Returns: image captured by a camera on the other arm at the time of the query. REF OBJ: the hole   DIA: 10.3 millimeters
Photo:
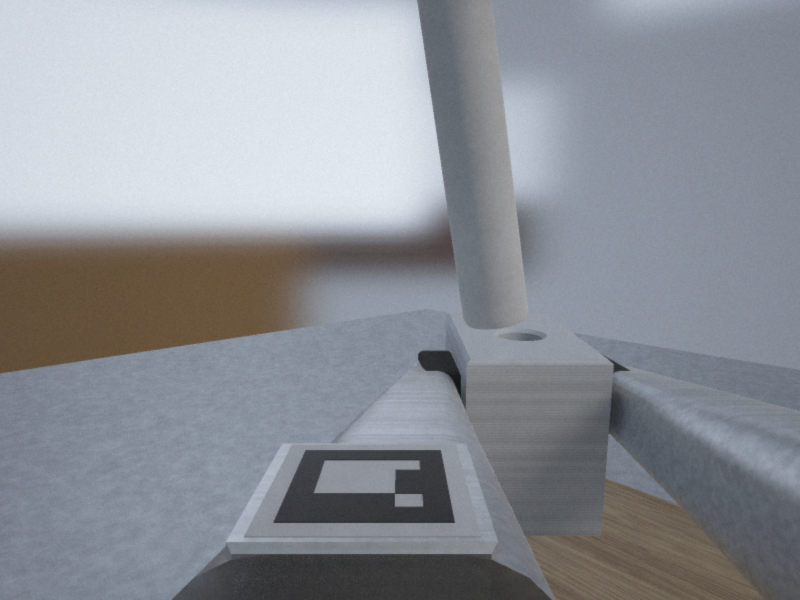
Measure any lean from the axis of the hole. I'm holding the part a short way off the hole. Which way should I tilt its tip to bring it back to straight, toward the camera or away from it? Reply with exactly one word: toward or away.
toward

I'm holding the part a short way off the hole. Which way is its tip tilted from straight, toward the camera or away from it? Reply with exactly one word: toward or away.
away

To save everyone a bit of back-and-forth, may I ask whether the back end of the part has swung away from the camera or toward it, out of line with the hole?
Toward

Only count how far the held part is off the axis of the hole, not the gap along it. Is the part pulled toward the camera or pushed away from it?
pulled

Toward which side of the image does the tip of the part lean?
Right

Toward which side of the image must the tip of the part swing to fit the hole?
Left

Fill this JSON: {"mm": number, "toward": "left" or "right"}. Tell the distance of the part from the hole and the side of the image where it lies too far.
{"mm": 4, "toward": "left"}

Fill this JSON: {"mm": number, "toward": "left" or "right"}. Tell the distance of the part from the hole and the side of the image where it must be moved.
{"mm": 4, "toward": "right"}

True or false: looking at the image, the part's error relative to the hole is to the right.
False
